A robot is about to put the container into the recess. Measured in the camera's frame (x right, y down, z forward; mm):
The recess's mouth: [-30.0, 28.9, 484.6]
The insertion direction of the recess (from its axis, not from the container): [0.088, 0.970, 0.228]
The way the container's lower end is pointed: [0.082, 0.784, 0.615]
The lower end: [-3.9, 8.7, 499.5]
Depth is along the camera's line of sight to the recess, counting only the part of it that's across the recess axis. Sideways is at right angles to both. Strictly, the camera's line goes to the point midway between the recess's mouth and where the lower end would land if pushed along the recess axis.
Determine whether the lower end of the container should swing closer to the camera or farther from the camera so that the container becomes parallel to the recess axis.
closer
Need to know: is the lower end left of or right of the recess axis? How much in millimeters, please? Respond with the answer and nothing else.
right, 28.5 mm
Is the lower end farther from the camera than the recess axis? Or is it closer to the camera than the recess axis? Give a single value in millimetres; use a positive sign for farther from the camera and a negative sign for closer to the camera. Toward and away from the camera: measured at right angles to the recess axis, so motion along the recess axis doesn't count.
17.5
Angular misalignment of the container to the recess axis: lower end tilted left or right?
right
